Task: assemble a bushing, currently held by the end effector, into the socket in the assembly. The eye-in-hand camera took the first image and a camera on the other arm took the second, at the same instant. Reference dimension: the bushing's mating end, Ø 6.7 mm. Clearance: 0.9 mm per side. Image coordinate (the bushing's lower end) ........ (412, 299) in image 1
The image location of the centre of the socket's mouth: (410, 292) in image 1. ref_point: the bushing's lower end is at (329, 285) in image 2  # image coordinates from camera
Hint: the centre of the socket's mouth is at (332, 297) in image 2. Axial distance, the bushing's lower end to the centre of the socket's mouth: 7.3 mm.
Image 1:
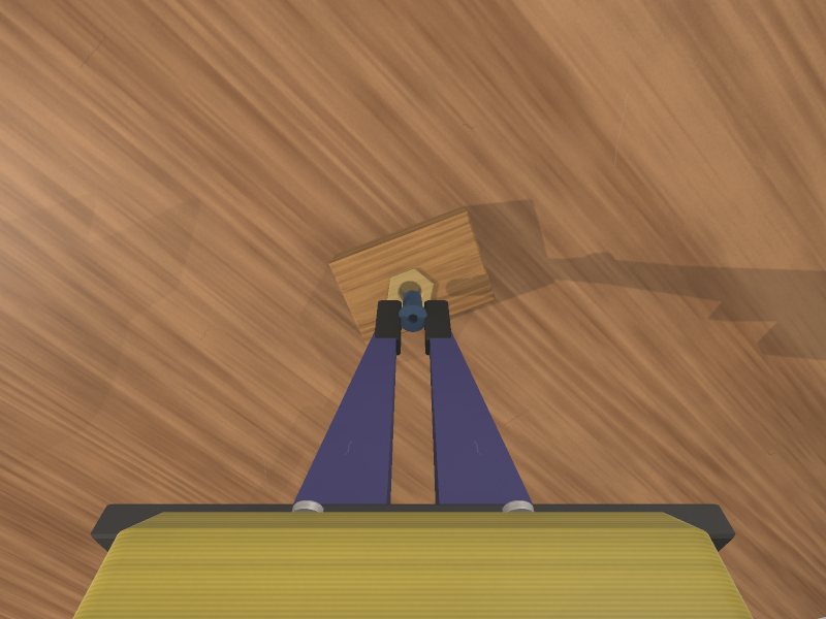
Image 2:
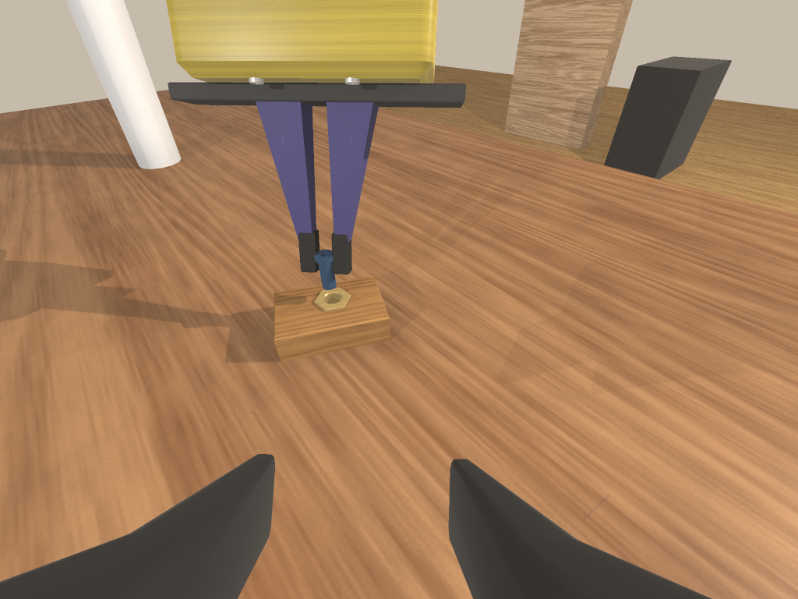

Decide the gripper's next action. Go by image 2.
It's lined up and straight, so guide it straight in.
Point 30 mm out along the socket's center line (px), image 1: (411, 325)
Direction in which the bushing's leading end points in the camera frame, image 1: [-0.01, -0.36, 0.93]
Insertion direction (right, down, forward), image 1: [-0.01, -0.36, 0.93]
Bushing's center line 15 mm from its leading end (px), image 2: (325, 259)
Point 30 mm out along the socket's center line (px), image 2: (323, 244)
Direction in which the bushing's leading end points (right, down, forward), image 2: [0.03, 0.78, 0.63]
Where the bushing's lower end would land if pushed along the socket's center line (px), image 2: (331, 297)
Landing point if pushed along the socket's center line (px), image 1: (412, 292)

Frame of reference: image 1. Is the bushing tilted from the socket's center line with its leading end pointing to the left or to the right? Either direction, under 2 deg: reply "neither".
neither

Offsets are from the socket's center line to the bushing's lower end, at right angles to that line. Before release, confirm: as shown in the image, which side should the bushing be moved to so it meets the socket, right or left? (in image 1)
Left
